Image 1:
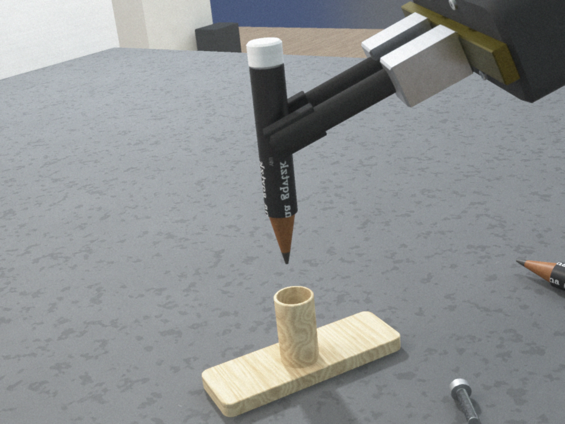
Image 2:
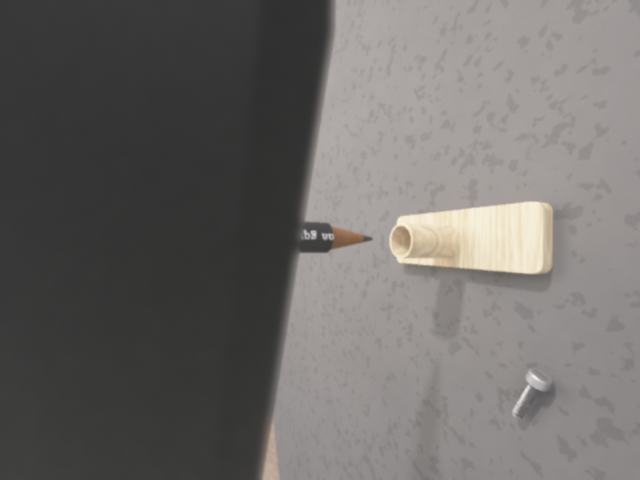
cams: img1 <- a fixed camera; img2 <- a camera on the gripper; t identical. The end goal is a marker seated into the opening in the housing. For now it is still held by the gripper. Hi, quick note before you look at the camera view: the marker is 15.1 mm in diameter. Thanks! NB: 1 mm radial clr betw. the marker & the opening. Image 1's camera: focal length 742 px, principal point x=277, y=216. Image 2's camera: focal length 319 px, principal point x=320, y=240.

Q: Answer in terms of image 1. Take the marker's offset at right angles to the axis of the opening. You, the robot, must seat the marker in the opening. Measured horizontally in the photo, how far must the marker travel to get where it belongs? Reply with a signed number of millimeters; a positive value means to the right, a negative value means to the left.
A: +1.7 mm
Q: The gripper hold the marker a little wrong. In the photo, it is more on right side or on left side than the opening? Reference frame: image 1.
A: Left side
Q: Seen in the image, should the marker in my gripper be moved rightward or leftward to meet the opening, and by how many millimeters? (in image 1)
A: Rightward, 1.7 mm
